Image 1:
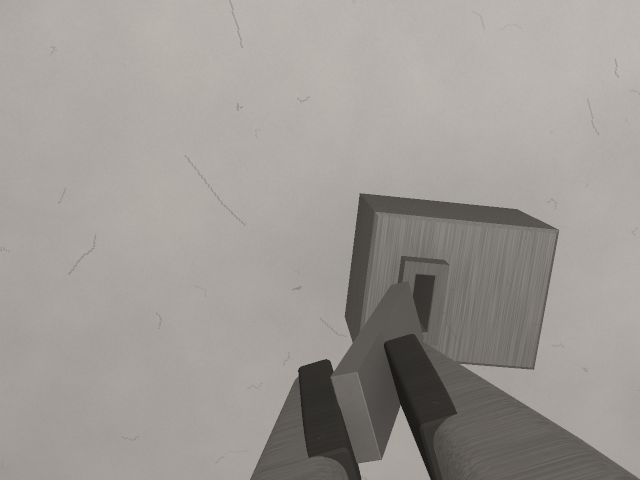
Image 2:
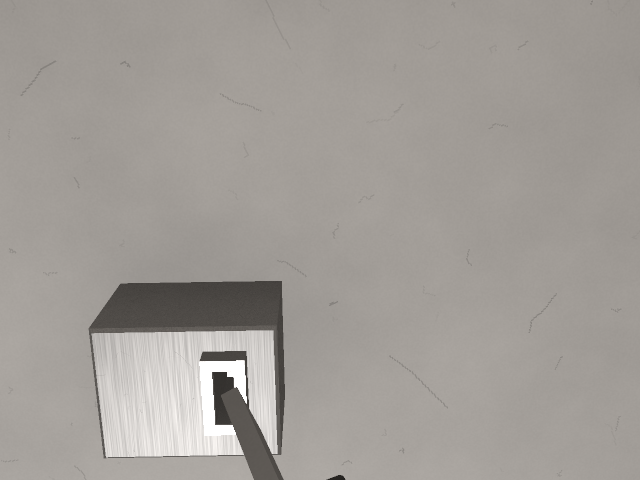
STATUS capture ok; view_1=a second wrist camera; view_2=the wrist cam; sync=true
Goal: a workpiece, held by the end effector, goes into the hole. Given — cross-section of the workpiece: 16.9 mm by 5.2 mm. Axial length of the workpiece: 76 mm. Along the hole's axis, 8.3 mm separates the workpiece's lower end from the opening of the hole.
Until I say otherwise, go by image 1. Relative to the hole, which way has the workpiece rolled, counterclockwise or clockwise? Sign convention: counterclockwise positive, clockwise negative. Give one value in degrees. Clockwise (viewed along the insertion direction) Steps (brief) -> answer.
Across its leading end, its midline runs from [398, 313] to [416, 309]
Matched to the hole, that would run from [398, 309] to [416, 312]
So it's rolled about 22° counterclockwise
=> +22

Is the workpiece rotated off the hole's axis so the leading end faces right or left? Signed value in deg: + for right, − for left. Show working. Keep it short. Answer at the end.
Leading end at [407, 311]
50 mm back along its center line: [379, 370]
If it were straight, that would be at [450, 382]
The difference has a component of 69.1 px left
At about 4.6 px/mm, that's 69.1 / 4.6 = 15.0 mm
Its tail end leans asin(15.0 / 50) = 17° that way, so its leading end points right
=> +17

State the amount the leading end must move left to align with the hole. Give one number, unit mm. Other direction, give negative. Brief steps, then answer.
Leading end at [407, 311], hole at [421, 304]
Gap along the axis ≈ 8.3 mm
Pushed straight in, it lands at [402, 302]
Its miss has a component of 19.4 px left
Scale that way ≈ 3.36 px/mm
Offset = 19.4 / 3.36 = 5.8 mm
=> -5.8

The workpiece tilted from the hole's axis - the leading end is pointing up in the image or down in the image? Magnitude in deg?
2° down
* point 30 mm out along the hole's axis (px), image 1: [445, 338]
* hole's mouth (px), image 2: [224, 398]
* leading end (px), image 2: [240, 412]
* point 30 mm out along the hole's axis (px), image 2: [211, 457]
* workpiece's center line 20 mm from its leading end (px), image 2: [257, 451]
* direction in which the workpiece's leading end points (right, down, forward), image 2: [-0.32, -0.29, 0.90]
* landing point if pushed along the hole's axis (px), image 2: [243, 397]
